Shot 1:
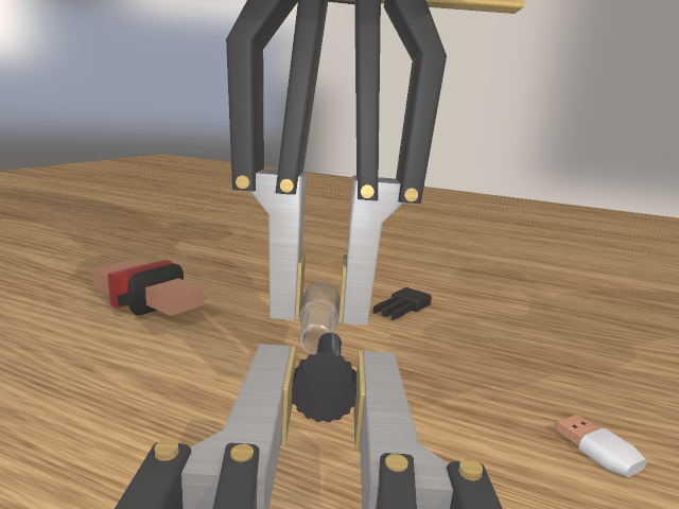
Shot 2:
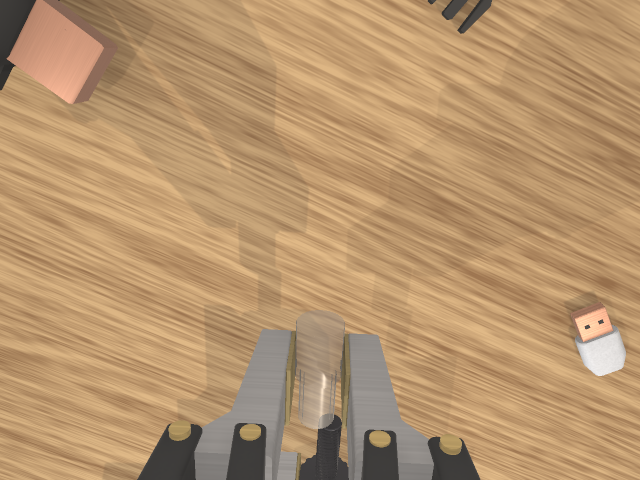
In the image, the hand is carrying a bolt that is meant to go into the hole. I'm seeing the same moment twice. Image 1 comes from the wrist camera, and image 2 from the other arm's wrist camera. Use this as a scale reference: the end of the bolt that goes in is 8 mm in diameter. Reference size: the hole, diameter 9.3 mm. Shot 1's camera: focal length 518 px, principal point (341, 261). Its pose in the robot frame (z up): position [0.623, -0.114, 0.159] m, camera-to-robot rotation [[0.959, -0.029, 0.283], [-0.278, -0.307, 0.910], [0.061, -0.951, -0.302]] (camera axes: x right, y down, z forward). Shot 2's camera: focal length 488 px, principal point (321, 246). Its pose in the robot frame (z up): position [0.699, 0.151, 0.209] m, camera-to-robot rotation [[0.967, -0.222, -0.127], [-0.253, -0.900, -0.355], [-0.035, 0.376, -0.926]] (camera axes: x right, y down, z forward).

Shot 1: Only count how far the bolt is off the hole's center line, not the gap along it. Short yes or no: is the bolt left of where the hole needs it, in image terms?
No

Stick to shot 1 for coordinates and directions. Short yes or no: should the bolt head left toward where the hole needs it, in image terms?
Yes

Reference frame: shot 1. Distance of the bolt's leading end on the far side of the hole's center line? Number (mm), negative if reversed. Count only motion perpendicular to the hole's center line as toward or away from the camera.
-0.7

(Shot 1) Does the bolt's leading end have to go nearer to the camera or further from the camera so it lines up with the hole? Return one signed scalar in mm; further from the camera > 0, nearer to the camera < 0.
0.7

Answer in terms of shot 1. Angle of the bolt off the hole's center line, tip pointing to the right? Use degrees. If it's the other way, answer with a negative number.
1

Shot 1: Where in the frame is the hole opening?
(315, 340)

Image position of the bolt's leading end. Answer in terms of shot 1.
(330, 342)

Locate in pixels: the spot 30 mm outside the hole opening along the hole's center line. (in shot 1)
(309, 390)

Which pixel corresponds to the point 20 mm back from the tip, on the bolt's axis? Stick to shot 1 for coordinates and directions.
(326, 372)

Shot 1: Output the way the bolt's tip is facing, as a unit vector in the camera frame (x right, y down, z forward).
[0.04, -0.32, 0.95]

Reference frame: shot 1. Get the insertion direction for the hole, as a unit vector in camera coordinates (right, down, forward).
[0.02, -0.33, 0.94]

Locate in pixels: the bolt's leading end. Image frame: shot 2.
(330, 421)

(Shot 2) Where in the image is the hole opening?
(316, 416)

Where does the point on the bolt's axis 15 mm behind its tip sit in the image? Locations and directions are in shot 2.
(327, 454)

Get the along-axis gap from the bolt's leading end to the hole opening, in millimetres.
1.2

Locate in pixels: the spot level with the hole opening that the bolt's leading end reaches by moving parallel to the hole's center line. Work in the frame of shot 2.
(330, 418)

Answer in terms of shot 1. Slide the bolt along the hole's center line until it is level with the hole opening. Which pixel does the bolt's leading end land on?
(330, 340)
